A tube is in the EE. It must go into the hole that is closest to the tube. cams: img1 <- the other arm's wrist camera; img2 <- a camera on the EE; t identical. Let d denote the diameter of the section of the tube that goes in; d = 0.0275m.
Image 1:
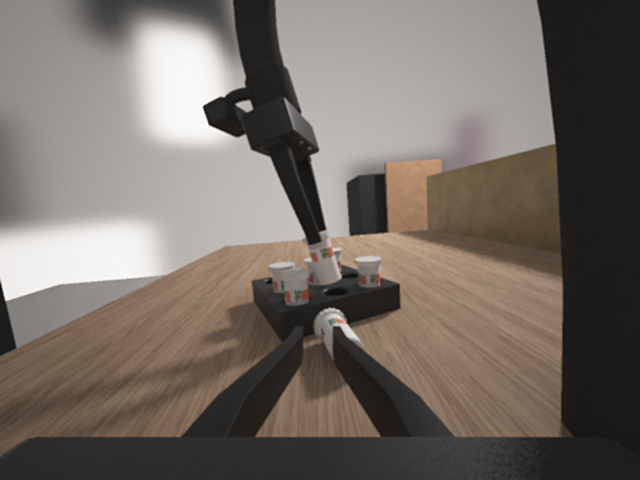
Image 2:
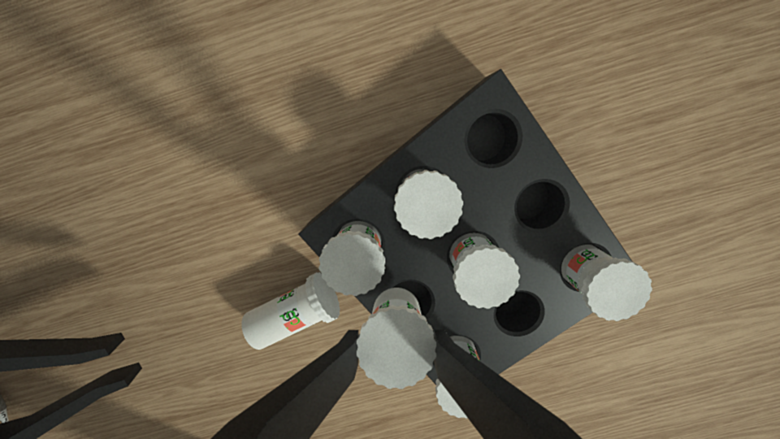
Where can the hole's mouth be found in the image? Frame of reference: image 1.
[335, 291]
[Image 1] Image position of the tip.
[330, 281]
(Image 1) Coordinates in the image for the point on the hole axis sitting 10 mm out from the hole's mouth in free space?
[335, 283]
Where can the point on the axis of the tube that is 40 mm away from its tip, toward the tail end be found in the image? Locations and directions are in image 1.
[320, 249]
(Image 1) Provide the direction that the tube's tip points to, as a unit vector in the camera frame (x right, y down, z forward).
[0.31, 0.95, 0.07]
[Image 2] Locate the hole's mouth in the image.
[409, 303]
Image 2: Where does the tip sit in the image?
[396, 310]
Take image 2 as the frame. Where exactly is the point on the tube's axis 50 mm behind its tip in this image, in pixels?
[396, 340]
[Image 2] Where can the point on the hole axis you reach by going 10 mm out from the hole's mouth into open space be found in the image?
[410, 311]
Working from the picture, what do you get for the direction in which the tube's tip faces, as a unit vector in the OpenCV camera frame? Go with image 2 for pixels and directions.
[0.00, 0.00, 1.00]
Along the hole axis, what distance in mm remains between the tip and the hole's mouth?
15 mm
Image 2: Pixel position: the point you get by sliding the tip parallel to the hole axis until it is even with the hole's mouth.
[396, 298]
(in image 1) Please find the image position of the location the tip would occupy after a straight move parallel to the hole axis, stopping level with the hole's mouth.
[331, 293]
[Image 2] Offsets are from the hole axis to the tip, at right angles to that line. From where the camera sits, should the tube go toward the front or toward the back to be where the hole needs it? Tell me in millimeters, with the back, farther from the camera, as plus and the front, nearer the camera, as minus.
+4 mm
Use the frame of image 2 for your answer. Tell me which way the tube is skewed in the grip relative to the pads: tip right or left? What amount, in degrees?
0.0 degrees
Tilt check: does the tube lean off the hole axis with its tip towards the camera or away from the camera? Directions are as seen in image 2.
away
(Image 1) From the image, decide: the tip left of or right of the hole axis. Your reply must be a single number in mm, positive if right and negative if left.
-5
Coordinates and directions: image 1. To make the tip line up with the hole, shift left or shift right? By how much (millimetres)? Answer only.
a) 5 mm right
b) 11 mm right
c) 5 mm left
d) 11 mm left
a
